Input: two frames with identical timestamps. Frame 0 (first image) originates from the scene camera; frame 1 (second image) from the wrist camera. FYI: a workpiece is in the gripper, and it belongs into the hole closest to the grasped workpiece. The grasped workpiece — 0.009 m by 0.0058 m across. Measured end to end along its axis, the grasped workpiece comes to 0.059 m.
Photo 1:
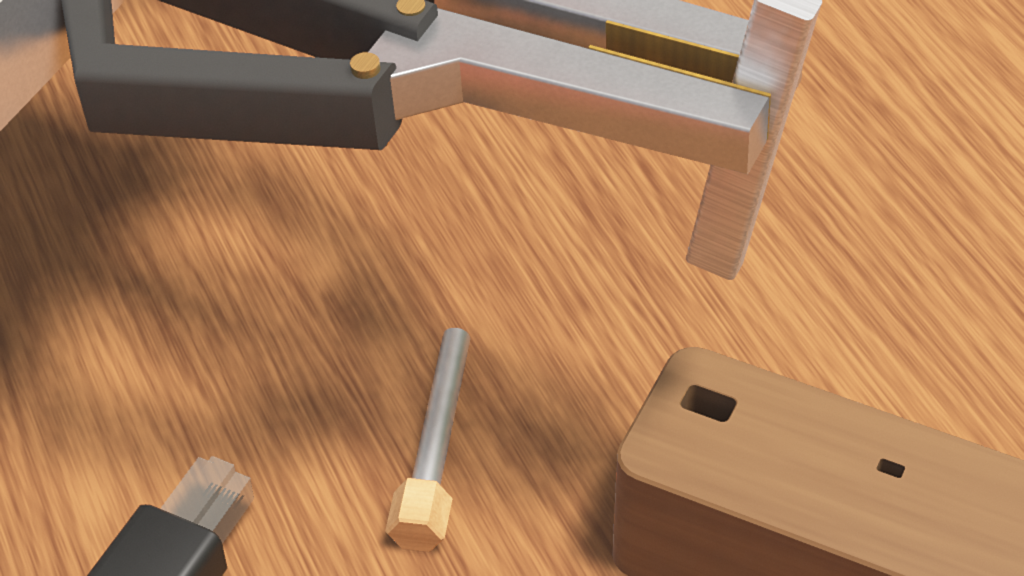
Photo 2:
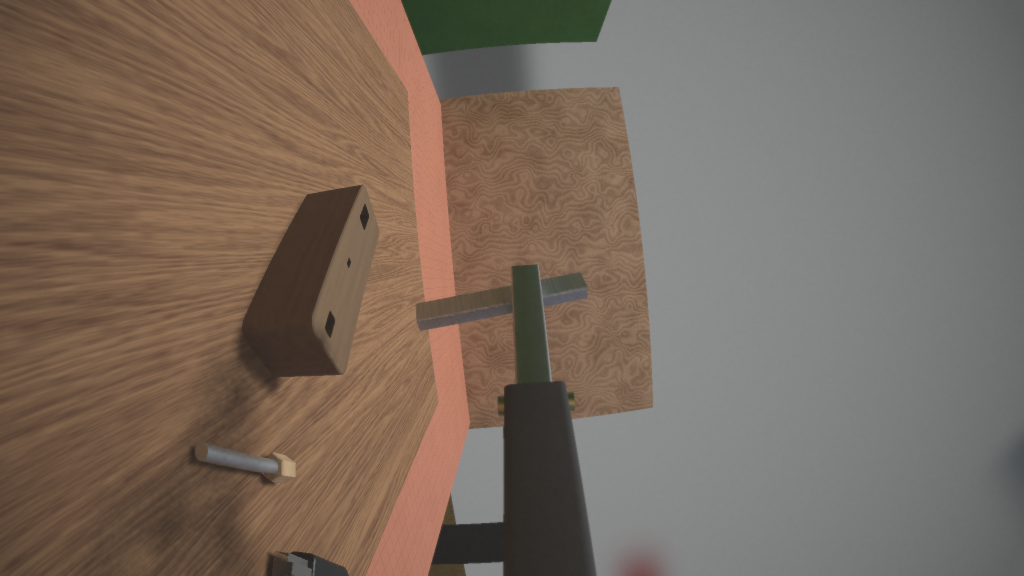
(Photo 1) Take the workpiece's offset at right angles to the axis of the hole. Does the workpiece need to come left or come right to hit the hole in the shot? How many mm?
Right, 1.5 mm

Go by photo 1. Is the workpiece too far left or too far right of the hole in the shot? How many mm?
Left, 1.5 mm

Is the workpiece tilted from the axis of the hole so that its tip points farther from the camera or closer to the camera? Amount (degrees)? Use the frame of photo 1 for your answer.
Farther, 1 degree

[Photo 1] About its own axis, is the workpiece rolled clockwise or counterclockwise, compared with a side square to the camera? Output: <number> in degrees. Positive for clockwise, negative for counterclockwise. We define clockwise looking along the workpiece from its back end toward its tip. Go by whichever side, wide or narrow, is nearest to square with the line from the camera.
10

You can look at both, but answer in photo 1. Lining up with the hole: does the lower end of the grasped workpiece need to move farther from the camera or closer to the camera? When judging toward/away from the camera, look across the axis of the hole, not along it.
Closer

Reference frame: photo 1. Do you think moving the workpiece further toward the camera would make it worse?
No

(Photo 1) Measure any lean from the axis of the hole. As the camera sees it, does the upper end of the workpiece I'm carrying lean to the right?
Yes
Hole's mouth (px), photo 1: (708,402)
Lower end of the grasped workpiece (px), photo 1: (714,260)
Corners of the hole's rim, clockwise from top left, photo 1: (691,382), (738,399), (726,423), (678,406)
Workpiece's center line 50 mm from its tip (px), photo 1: (776,42)
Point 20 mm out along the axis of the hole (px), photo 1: (716,330)
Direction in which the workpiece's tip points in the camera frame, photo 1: [-0.10, 0.64, 0.76]
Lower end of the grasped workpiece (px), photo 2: (418,317)
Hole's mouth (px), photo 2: (330,324)
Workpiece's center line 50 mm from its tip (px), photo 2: (560,289)
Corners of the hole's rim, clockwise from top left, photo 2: (330,309), (335,320), (330,339), (324,328)
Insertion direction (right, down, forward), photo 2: [-1.00, 0.10, -0.01]
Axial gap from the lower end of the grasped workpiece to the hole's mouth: 34.7 mm
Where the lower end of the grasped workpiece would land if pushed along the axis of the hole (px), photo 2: (326,325)
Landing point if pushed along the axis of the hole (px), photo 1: (701,390)
